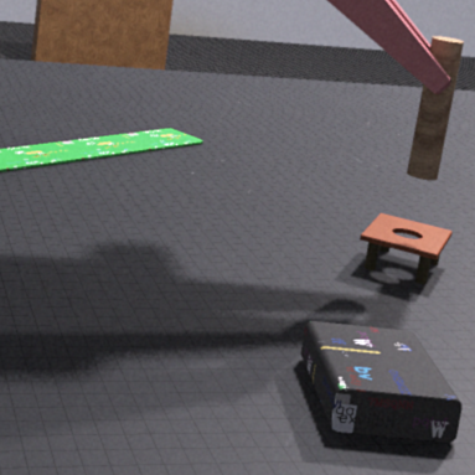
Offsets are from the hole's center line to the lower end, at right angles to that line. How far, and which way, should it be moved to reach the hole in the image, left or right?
2.0 mm left

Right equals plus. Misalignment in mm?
2.0 mm

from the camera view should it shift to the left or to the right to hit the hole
to the left
